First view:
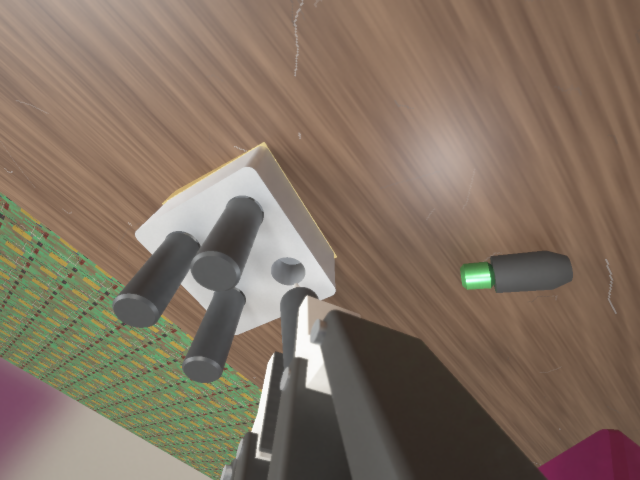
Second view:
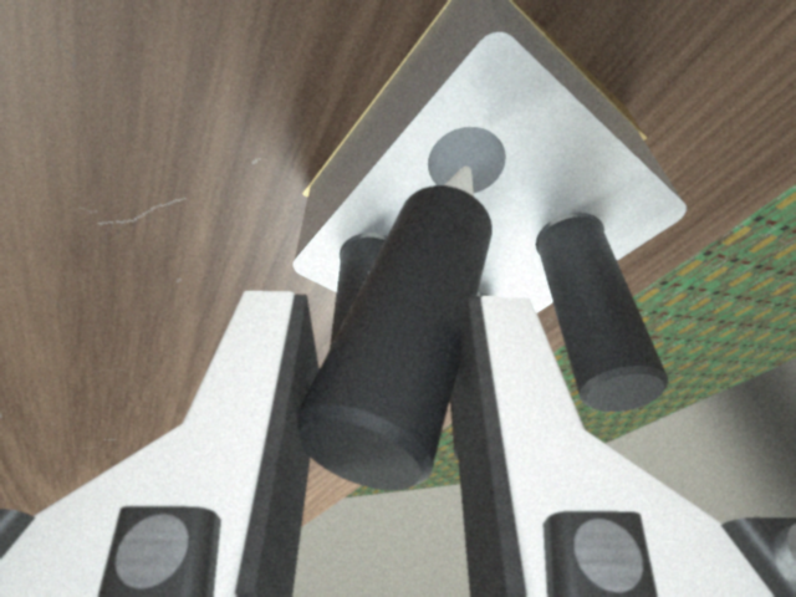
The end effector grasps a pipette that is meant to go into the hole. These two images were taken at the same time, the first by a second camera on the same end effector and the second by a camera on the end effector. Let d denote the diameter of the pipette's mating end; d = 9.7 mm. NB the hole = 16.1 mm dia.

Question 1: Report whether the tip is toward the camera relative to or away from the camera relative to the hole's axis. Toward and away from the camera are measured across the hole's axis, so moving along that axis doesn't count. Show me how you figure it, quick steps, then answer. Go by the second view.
The second view: tip at [466, 171], hole at [466, 162]
The first view: tip at [296, 285], hole at [288, 271]
Let g be the gap along the axis, d the offset away from the second view's camera, and s the offset to the right in the second view
s ≈ -0.3 mm
In the second view it looks 1.4 mm out along the axis: 0.55 g + 0.84 d = 1.4
In the first view it looks 4.4 mm across the axis (right is positive): -1.0 d + 0.03 s = 4.4
Solving: g = 9.3 mm, d = -4.4 mm
=> Toward

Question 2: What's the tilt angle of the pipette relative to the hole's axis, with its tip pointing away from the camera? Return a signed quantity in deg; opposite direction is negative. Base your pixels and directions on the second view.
7

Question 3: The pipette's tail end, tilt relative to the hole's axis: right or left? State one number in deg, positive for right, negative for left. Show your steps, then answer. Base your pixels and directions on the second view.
Tip at [466, 171]
50 mm back along its center line: [385, 385]
If it were straight, that would be at [506, 414]
The difference has a component of 111.7 px left
At about 8.58 px/mm, that's 111.7 / 8.58 = 13.0 mm
Its tail end leans asin(13.0 / 50) = 15° that way, so its tip points right
=> -15
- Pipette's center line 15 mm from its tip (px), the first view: [299, 301]
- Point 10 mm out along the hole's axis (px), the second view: [471, 191]
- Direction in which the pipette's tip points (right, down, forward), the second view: [0.28, -0.68, 0.68]
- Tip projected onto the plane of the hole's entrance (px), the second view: [461, 144]
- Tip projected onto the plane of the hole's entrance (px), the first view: [297, 272]

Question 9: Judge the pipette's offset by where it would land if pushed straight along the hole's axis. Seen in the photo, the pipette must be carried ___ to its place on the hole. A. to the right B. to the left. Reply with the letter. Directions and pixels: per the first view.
B
